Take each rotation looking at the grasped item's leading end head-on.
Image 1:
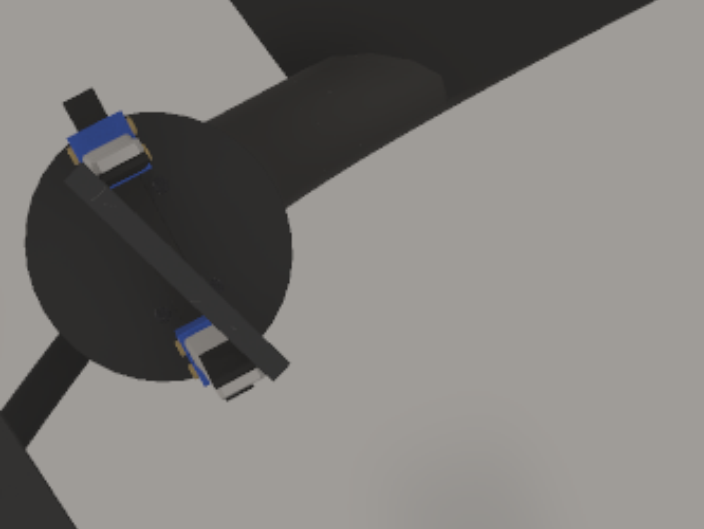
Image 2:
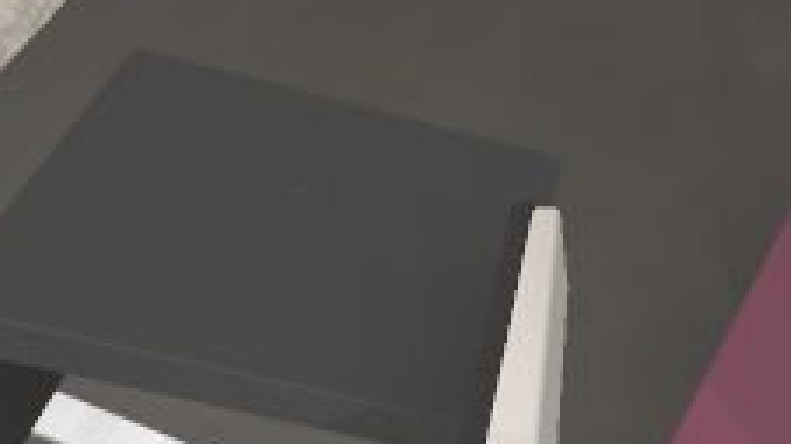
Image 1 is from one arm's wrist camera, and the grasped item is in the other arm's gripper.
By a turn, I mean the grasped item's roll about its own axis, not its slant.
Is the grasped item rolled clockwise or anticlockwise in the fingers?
Anticlockwise

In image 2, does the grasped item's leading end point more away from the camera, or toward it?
Away
